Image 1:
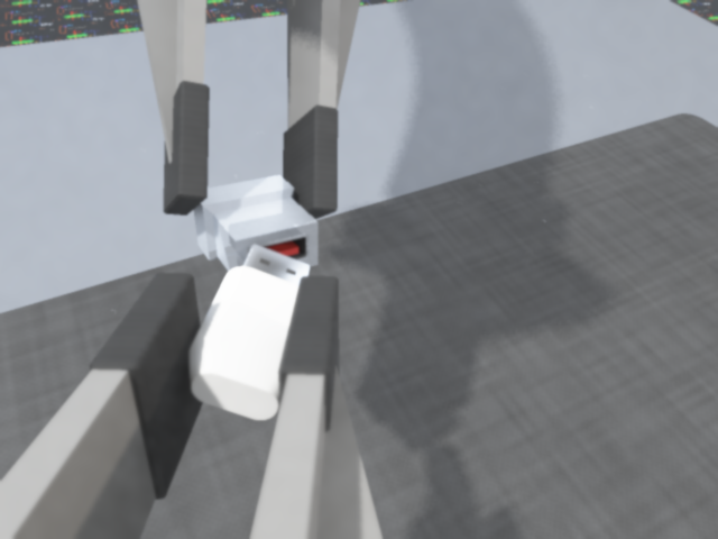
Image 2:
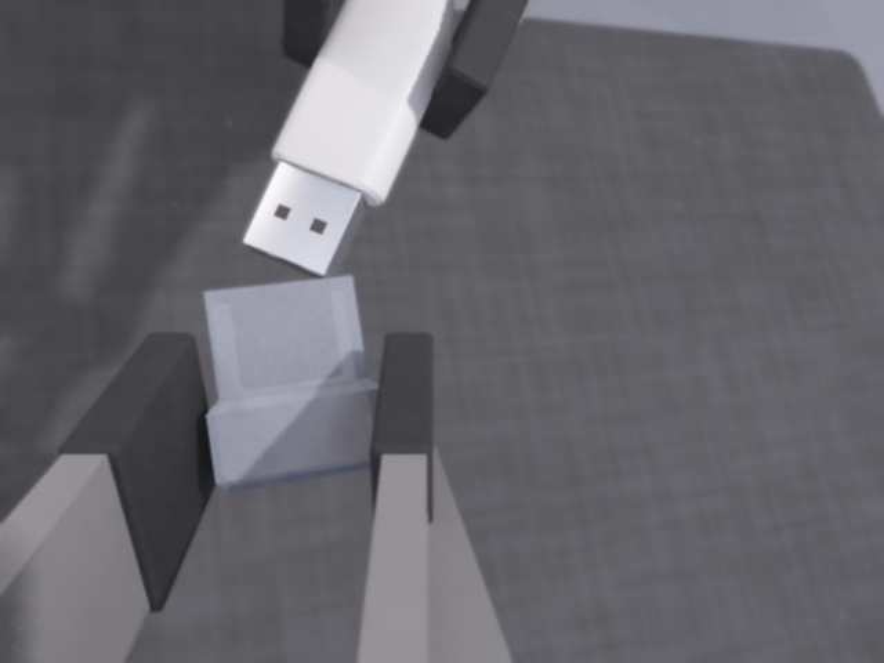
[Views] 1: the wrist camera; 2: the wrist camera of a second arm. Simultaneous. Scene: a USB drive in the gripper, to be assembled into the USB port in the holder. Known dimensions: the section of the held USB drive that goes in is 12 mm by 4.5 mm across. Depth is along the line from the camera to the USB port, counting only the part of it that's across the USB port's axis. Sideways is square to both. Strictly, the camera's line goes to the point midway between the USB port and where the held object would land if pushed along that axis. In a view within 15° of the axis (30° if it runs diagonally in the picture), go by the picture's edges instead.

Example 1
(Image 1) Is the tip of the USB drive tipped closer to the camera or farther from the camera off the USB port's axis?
Farther
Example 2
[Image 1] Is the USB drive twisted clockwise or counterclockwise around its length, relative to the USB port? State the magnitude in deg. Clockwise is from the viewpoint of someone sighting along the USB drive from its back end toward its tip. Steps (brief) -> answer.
Across its tip, its midline runs from [249, 252] to [306, 274]
Matched to the USB port, that would run from [248, 263] to [308, 264]
So it's rolled about 22° clockwise
=> 22° clockwise
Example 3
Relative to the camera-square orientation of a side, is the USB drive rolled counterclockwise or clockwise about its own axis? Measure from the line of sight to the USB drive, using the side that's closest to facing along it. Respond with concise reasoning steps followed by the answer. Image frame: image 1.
Across its tip, its midline runs from [249, 252] to [306, 274]
Square to the camera, that would run from [249, 254] to [307, 273]
So it's rolled about 3° clockwise
=> Clockwise
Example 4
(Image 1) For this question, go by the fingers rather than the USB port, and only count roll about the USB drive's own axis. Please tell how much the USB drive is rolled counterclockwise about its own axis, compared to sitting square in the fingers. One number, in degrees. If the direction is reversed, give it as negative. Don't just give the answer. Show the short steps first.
Across its tip, its midline runs from [249, 252] to [306, 274]
Square in the fingers, that would run from [248, 263] to [308, 264]
So it's rolled about 22° clockwise
=> -22
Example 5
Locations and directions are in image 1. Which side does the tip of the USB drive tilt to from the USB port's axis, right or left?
Right
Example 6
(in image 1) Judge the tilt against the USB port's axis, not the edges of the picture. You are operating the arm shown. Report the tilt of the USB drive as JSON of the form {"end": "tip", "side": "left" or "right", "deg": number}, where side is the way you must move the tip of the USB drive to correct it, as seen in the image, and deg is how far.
{"end": "tip", "side": "left", "deg": 23}
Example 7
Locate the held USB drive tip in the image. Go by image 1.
[278, 263]
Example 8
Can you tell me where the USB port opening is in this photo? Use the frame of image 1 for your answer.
[278, 253]
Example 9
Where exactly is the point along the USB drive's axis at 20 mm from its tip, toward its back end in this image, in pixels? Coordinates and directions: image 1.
[261, 315]
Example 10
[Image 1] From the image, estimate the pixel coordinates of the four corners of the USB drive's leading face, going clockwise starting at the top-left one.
[253, 243], [310, 265], [302, 283], [246, 262]
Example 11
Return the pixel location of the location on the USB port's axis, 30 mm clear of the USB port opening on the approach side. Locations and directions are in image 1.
[353, 335]
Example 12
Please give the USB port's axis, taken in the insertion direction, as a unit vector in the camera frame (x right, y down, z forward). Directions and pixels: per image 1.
[-0.50, -0.49, 0.71]
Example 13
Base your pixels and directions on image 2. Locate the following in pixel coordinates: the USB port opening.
[279, 290]
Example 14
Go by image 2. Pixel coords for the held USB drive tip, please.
[287, 264]
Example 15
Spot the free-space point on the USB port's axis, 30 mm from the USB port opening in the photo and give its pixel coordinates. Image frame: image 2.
[246, 67]
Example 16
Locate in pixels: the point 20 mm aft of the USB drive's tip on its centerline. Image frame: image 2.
[350, 128]
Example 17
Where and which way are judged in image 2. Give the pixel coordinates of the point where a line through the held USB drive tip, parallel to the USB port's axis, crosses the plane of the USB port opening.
[291, 289]
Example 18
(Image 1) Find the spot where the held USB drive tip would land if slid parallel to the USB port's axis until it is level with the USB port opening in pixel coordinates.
[271, 255]
